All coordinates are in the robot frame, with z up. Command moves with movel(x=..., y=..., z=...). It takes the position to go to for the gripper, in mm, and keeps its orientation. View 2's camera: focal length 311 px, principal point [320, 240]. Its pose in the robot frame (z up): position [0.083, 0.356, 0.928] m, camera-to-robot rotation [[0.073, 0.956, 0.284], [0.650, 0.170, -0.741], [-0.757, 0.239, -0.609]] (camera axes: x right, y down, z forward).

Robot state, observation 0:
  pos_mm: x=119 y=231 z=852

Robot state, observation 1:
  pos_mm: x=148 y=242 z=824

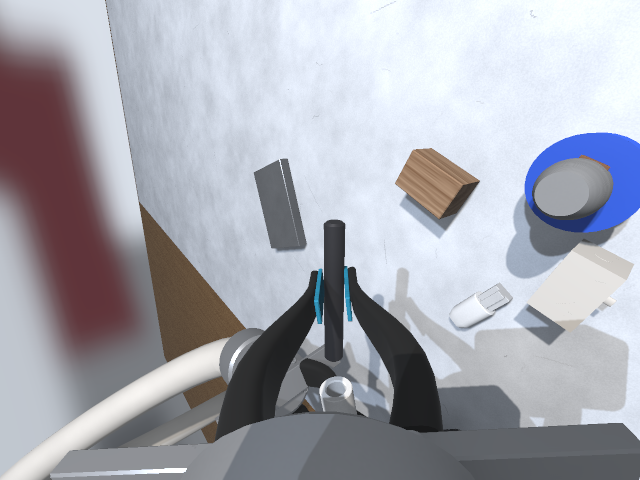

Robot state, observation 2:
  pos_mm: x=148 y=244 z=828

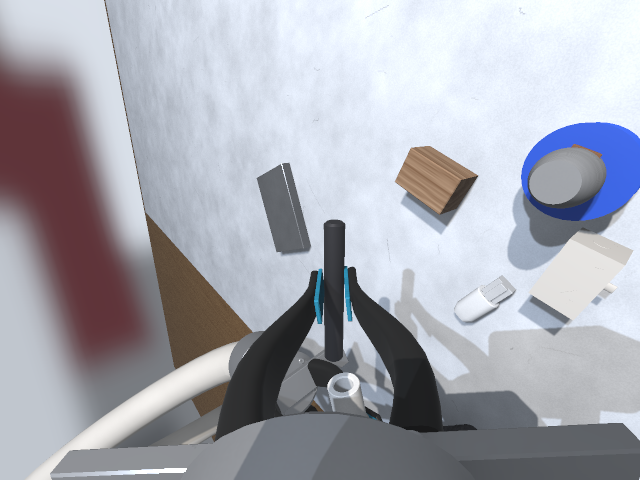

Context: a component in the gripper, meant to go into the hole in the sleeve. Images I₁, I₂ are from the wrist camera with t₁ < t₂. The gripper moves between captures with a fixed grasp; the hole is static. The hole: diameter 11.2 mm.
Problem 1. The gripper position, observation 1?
x=148 y=242 z=824

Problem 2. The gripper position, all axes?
x=148 y=244 z=828

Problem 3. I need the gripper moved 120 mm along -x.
movel(x=28, y=244, z=828)
